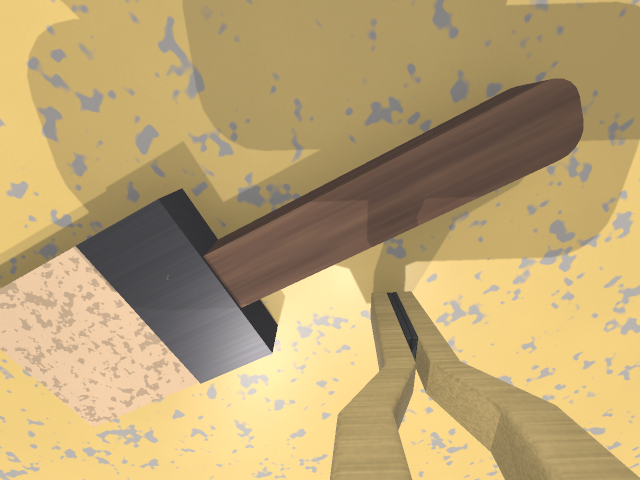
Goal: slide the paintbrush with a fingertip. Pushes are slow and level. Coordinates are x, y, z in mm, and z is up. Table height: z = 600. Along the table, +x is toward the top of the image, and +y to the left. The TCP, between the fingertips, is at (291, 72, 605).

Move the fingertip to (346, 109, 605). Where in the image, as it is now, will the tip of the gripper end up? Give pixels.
(256, 109)

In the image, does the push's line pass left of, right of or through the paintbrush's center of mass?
Right of it

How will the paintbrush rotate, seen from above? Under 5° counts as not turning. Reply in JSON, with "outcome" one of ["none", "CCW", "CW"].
{"outcome": "CCW"}
